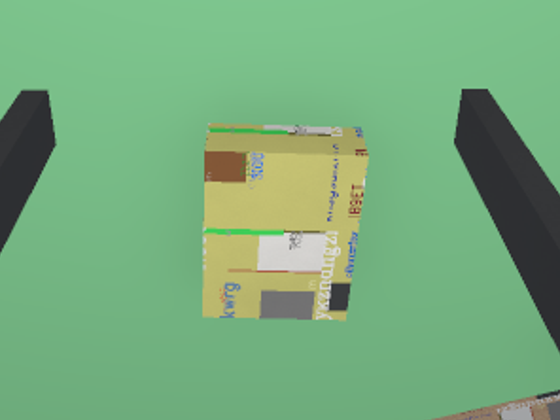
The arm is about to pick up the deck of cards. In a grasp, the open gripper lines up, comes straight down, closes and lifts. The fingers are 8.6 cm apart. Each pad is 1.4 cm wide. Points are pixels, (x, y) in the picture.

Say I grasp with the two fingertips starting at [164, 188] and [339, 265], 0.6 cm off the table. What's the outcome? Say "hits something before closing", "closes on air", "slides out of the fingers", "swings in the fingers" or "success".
hits something before closing
